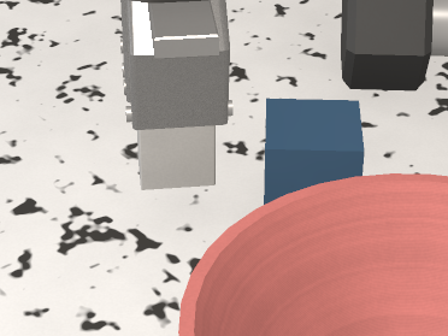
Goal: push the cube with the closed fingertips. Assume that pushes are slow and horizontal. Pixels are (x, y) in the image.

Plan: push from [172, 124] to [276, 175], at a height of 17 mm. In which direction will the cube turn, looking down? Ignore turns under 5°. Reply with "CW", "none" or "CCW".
CCW
